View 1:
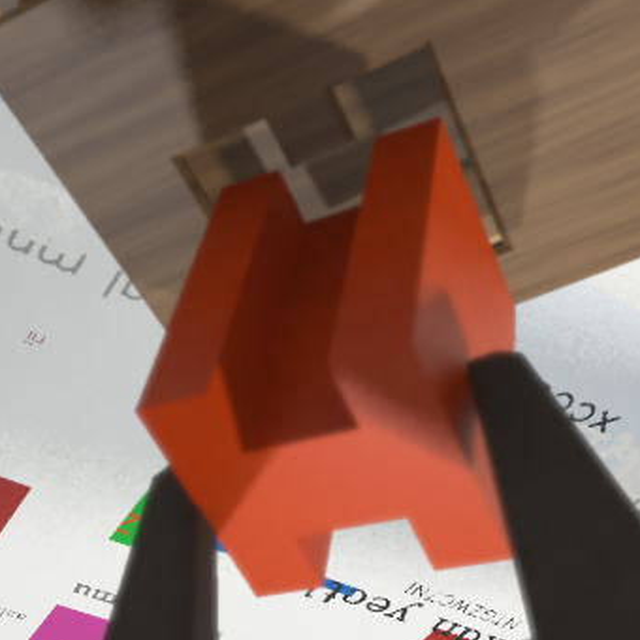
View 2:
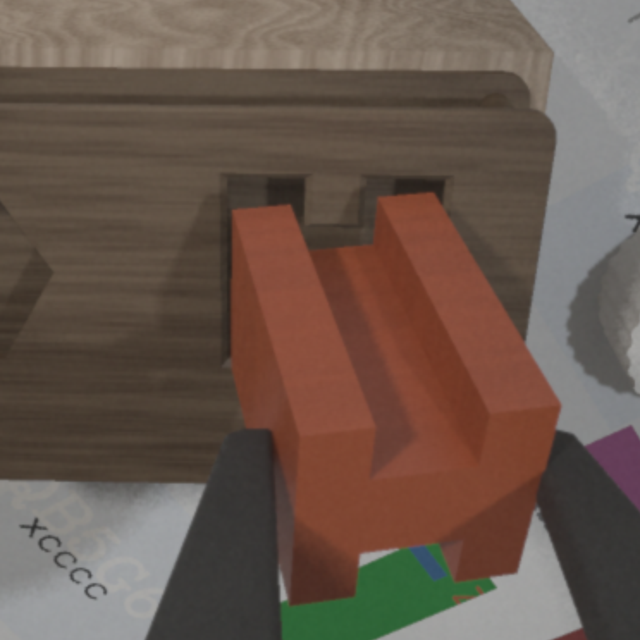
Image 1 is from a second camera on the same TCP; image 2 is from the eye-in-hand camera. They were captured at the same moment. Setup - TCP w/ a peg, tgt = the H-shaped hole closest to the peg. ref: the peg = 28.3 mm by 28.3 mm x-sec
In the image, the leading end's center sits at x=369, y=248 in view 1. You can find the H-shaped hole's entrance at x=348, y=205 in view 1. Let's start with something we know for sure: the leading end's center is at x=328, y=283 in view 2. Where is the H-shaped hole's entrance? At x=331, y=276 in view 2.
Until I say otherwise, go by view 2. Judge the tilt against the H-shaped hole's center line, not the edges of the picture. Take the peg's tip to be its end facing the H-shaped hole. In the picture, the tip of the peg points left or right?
left

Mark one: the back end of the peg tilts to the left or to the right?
right

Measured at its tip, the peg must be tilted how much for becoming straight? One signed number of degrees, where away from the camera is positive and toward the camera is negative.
+9°

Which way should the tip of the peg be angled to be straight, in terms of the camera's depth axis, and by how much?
Away from the camera, 9°

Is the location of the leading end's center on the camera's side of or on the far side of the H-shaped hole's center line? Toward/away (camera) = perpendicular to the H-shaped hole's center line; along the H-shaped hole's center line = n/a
camera's side

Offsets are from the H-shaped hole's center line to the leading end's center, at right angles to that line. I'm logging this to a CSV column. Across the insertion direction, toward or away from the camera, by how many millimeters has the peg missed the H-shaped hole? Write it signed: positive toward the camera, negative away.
2.8

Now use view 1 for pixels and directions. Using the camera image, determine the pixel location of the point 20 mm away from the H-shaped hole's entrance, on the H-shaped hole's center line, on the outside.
x=368, y=303

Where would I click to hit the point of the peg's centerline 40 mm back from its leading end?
x=327, y=472

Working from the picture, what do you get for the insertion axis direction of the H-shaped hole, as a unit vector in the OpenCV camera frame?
[-0.02, -0.68, 0.74]

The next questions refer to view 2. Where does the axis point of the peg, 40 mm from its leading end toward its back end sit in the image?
x=413, y=497

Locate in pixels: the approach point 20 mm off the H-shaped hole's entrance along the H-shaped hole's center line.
x=339, y=350

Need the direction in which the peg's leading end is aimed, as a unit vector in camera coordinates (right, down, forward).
[-0.17, -0.57, 0.81]

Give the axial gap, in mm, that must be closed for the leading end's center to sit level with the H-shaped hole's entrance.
6.6 mm

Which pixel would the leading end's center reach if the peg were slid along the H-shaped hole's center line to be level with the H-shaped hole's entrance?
x=325, y=260

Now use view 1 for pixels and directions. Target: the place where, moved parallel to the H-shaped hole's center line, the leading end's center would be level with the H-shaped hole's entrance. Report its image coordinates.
x=363, y=217
